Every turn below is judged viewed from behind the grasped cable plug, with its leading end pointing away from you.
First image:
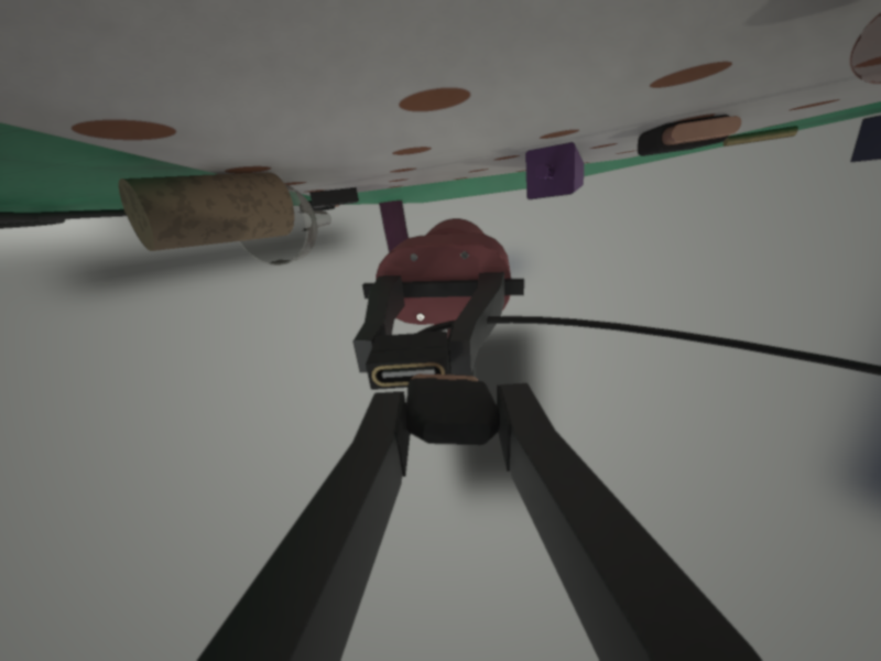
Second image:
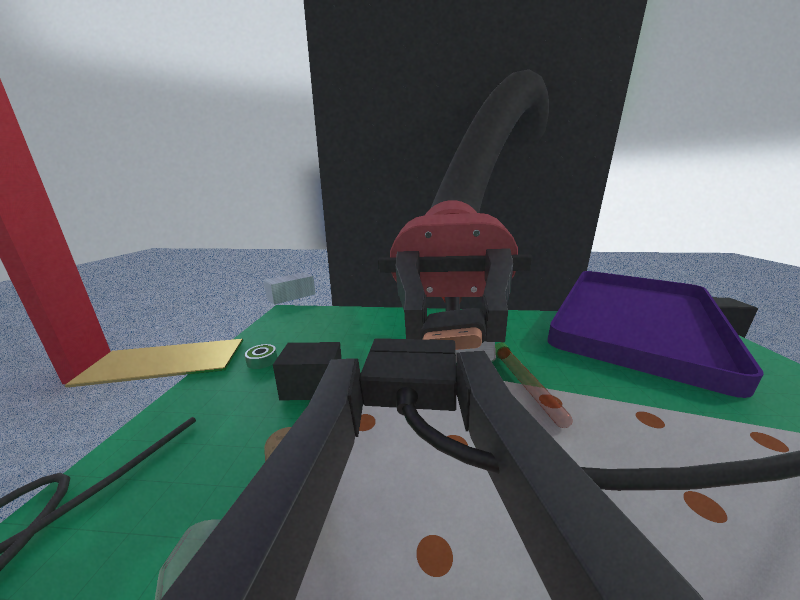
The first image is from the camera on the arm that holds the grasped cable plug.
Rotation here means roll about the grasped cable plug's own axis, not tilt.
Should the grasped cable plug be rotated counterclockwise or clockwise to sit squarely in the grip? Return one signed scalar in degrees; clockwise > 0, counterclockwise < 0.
-10

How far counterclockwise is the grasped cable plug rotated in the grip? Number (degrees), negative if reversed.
-10
